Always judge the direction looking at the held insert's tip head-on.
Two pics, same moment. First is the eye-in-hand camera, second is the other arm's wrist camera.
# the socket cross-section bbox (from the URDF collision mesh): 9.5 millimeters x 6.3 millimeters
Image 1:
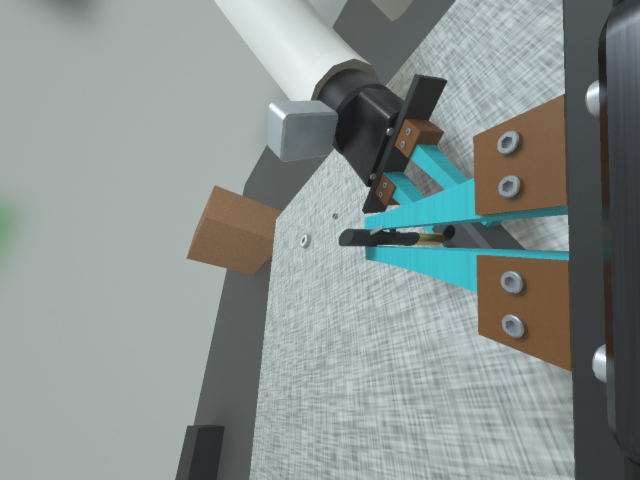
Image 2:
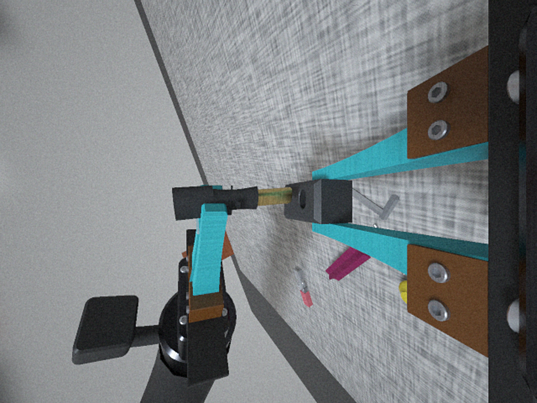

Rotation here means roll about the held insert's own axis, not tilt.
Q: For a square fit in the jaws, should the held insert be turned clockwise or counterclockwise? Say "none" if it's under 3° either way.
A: counterclockwise
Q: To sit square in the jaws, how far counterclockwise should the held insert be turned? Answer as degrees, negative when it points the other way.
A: +14.9
